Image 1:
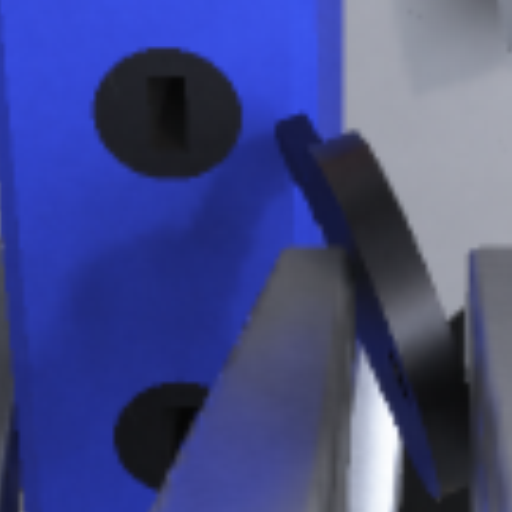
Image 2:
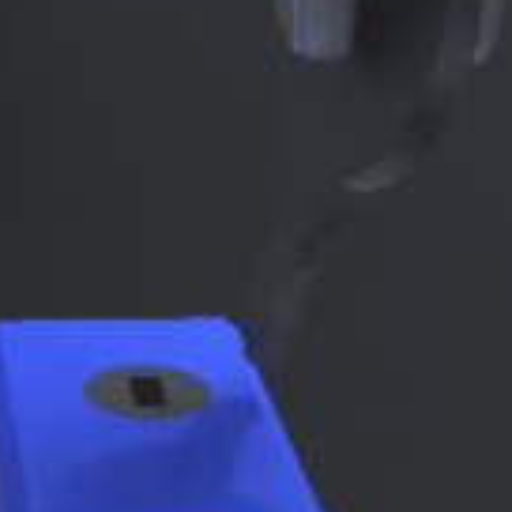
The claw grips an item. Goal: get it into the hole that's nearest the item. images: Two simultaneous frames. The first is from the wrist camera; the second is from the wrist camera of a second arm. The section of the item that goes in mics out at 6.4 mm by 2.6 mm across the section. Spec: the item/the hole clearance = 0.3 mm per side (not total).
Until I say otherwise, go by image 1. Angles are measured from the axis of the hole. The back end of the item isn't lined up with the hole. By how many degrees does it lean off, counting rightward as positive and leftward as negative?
+16°
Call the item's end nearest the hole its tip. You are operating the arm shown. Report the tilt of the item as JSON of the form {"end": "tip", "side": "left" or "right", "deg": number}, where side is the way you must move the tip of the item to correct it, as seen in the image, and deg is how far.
{"end": "tip", "side": "right", "deg": 16}
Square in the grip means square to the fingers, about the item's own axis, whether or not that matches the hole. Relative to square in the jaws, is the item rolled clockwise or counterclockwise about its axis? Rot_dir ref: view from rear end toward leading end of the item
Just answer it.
counterclockwise
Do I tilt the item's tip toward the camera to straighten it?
Yes.
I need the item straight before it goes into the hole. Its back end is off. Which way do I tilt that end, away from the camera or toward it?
Away from the camera.
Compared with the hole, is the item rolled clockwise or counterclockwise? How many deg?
15° counterclockwise
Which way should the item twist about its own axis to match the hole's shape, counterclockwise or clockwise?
clockwise
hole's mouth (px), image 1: [167, 114]
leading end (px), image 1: [292, 136]
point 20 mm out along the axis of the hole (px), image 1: [137, 236]
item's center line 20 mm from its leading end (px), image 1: [352, 241]
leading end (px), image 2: [258, 362]
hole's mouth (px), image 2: [148, 391]
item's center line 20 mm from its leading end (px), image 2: [329, 163]
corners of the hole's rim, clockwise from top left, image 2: [127, 376], [159, 376], [169, 406], [136, 407]
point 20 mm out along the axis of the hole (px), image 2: [154, 187]
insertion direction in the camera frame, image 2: [-0.08, 0.85, 0.52]
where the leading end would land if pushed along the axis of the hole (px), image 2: [256, 390]
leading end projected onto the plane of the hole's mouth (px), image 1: [294, 119]
